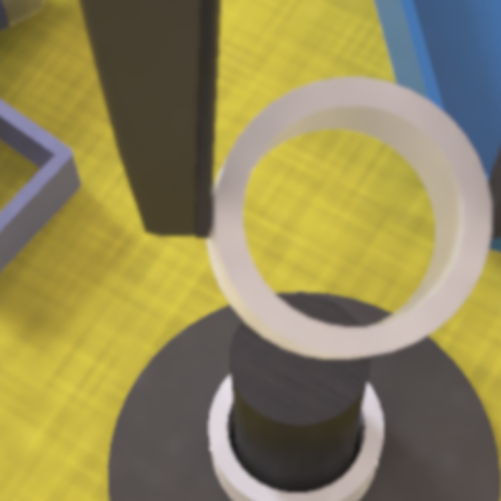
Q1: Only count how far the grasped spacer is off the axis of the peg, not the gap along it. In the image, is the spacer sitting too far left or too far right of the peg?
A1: Right
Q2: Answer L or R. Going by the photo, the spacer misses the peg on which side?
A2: R
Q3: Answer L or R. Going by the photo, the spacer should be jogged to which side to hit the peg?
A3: L
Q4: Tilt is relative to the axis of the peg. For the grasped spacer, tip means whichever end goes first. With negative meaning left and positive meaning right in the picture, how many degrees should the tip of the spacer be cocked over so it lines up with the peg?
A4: 9°
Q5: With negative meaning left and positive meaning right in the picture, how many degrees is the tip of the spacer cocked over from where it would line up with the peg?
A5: -9°
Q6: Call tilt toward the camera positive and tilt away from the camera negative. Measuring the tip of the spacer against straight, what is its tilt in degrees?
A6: -20°
